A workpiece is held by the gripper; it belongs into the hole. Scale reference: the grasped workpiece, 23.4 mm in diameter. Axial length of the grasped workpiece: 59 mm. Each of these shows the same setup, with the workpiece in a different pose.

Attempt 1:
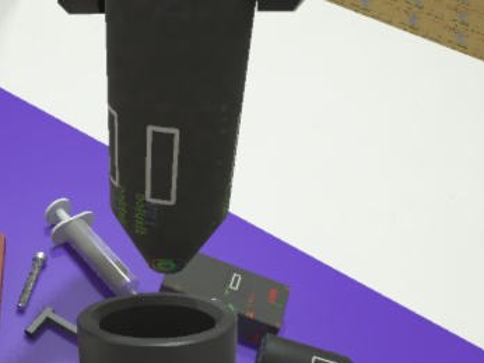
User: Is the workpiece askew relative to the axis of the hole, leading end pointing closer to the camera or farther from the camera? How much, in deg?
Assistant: farther, 22°

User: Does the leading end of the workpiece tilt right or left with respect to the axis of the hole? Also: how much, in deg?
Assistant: left, 3°

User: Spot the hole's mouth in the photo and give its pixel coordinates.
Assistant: (157, 314)

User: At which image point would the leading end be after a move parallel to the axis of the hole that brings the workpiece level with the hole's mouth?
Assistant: (167, 304)

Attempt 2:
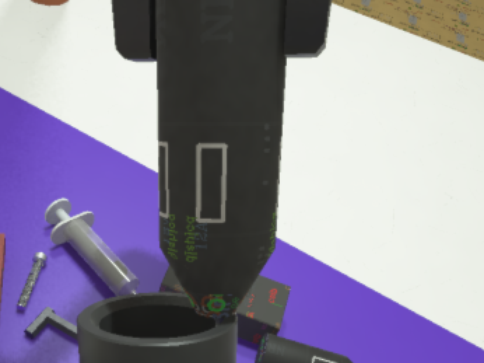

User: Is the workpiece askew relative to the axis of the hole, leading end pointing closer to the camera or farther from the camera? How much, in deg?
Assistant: 0°

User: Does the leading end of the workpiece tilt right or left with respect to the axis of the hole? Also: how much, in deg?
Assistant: 0°

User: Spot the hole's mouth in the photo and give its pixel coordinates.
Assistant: (157, 314)

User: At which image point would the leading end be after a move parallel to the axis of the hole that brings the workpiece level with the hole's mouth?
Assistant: (215, 312)

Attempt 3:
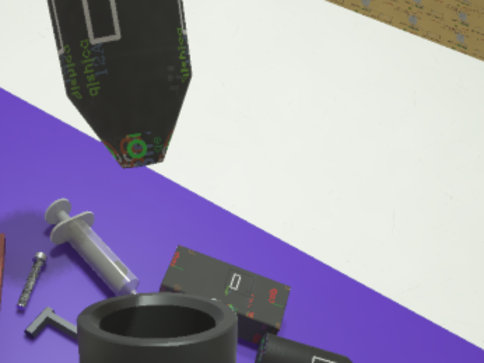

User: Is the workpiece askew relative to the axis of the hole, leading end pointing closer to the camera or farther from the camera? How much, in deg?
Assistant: 0°

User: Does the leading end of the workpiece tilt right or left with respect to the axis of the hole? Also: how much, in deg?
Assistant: right, 9°

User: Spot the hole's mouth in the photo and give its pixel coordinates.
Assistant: (157, 314)

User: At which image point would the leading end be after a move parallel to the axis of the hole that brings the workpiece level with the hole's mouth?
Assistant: (146, 311)

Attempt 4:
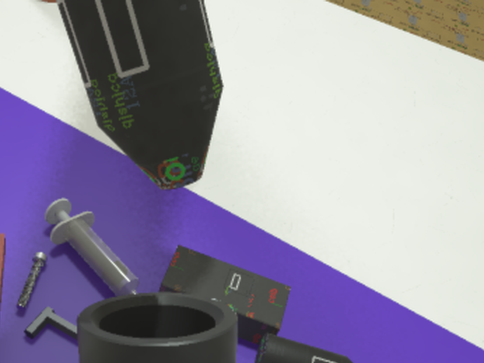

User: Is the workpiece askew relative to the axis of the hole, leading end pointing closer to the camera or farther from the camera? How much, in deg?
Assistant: farther, 6°

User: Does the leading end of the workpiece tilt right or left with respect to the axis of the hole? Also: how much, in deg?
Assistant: right, 16°

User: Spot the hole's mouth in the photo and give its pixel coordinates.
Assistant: (157, 314)

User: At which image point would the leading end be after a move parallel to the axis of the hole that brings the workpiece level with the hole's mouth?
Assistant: (181, 316)

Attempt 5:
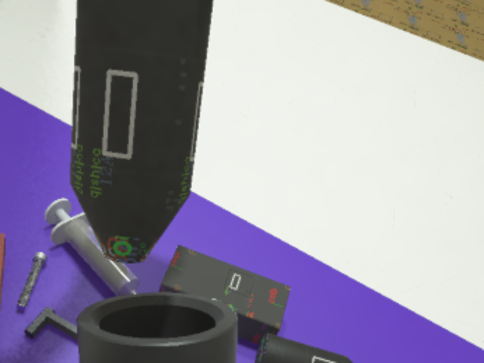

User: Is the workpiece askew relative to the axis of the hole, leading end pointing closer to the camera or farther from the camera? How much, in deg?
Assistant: farther, 2°

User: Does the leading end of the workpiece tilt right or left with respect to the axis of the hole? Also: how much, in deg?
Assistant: left, 6°

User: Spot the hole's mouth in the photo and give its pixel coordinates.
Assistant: (157, 314)

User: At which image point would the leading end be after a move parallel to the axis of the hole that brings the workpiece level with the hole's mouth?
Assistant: (127, 312)

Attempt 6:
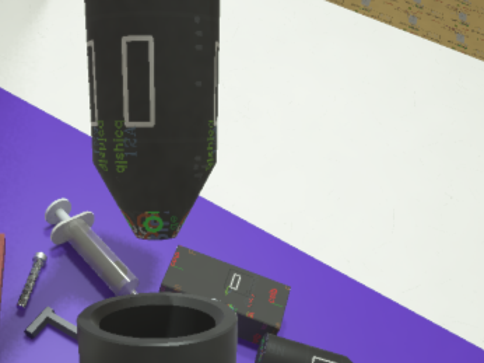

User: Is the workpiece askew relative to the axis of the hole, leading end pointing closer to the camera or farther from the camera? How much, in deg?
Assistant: 0°

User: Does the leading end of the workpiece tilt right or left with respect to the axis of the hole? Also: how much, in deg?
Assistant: 0°

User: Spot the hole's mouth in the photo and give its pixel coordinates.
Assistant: (157, 314)

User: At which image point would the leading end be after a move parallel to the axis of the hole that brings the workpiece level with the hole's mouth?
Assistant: (157, 314)

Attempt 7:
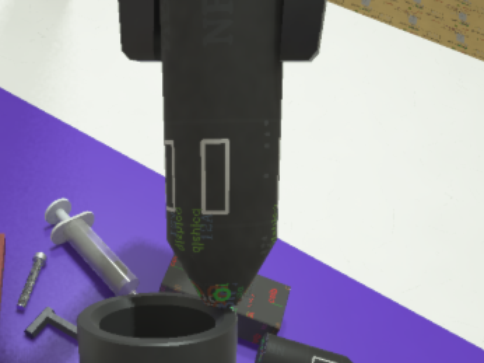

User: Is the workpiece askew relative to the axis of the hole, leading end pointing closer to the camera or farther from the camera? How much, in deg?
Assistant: closer, 2°

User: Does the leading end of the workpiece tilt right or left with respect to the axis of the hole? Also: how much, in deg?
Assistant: right, 1°

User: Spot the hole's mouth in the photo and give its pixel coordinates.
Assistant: (157, 314)

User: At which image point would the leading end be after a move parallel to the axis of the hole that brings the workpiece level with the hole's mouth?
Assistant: (221, 303)
